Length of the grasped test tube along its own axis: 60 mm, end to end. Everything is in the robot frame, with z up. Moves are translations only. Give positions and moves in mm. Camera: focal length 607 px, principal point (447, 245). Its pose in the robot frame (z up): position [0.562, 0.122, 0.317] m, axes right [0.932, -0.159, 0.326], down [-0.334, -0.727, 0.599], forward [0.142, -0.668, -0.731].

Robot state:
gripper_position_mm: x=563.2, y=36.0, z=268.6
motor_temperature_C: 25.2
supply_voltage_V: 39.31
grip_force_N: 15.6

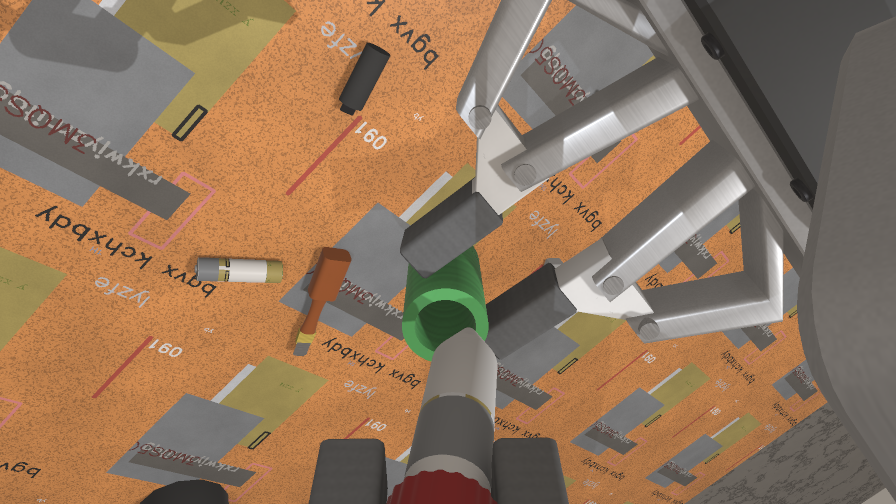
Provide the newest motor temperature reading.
25.2 C

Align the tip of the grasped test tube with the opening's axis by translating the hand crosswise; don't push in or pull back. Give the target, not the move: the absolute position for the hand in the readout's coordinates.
x=558.1, y=35.1, z=267.5
